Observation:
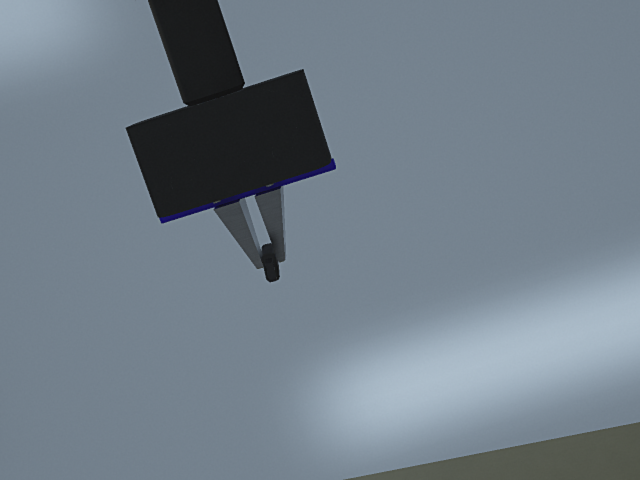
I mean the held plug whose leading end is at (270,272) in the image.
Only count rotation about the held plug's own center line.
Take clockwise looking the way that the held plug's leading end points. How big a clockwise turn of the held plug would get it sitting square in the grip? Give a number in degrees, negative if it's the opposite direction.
6.6
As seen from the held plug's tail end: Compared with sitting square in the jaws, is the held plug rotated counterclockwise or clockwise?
Counterclockwise
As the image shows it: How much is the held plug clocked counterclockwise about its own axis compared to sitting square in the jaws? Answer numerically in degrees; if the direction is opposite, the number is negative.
-6.6
